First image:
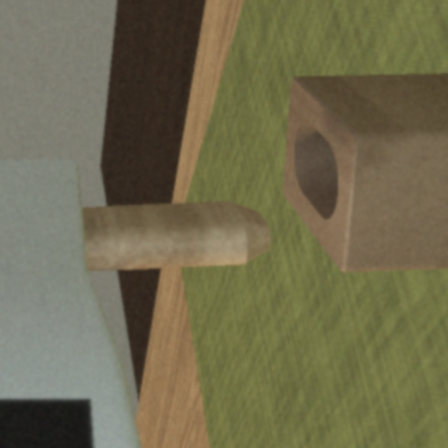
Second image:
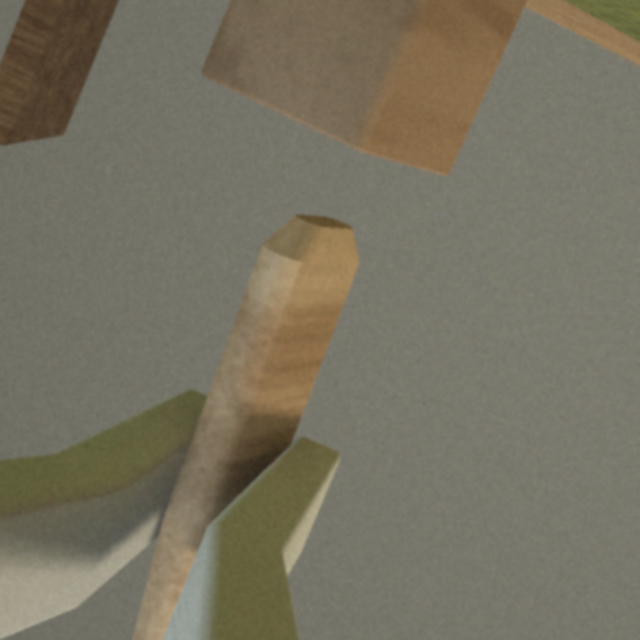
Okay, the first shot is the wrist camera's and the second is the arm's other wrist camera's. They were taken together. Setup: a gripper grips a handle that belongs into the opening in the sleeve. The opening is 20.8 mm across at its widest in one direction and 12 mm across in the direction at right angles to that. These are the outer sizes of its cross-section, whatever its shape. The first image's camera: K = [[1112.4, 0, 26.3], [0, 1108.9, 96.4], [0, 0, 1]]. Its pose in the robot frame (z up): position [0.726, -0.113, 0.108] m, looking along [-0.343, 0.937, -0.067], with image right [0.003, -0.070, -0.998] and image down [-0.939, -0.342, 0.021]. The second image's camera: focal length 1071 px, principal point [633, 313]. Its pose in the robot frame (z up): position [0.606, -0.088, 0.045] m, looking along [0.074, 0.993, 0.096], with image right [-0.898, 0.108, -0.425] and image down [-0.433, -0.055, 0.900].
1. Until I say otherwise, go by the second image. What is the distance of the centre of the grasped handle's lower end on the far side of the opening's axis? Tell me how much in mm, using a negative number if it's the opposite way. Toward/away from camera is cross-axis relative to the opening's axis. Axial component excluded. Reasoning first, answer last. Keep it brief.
The second image: leading end at [324, 221], opening at [335, 130]
The first image: leading end at [263, 230], opening at [314, 168]
Let g be the gap along the axis, d the offset away from the second image's camera, and s the offset to the right in the second image
s ≈ 3.0 mm
In the second image it looks 10.2 mm out along the axis: 1.0 g - 0.06 d = 10.2
In the first image it looks 8.9 mm across the axis (down is positive): -0.72 d + 0.7 s = 8.9
Solving: g = 9.6 mm, d = -9.4 mm
Answer: -9.4
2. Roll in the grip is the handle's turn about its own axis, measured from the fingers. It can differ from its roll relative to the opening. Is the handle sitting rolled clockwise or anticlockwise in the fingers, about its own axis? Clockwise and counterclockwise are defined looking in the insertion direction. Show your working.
Across its leading end, its midline runs from [311, 215] to [338, 228]
Square in the fingers, that would run from [309, 215] to [340, 228]
So it's rolled about 17° anticlockwise
Answer: Anticlockwise
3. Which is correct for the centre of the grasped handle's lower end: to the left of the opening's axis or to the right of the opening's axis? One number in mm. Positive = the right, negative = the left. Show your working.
Leading end at [324, 221], opening at [335, 130]
Gap along the axis ≈ 9.6 mm
Pushed straight in, it lands at [358, 145]
Its miss has a component of 26.6 px to the right
Scale that way ≈ 8.83 px/mm
Offset = 26.6 / 8.83 = 3.0 mm
Answer: +3.0
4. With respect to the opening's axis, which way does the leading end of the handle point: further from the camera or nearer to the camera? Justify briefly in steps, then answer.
Leading end at [324, 221]
30 mm back along its center line: [239, 453]
If it were straight, that would be at [224, 451]
The difference has a component of 2.7 px further from the camera
At about 2.99 px/mm, that's 2.7 / 2.99 = 0.9 mm
Its back end leans asin(0.9 / 30) = 2° that way, so its leading end points nearer to the camera
Answer: Nearer
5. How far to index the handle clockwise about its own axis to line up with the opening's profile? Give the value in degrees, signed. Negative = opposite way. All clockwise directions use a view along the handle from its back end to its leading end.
+6
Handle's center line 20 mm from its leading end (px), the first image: [127, 236]
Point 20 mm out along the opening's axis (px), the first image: [185, 171]
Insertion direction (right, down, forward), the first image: [1.00, -0.02, 0.07]
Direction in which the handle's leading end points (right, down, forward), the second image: [0.38, -0.91, -0.14]
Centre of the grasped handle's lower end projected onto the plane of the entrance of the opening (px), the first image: [327, 228]
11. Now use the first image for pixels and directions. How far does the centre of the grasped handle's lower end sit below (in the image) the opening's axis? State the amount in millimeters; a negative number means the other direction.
+9.0
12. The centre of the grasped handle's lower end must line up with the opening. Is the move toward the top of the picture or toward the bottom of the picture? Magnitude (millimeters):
Up, 9.0 mm
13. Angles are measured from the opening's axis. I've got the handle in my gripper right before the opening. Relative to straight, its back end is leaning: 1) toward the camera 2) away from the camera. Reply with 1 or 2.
2
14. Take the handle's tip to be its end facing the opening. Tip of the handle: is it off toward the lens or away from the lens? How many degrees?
Toward the lens, 4°
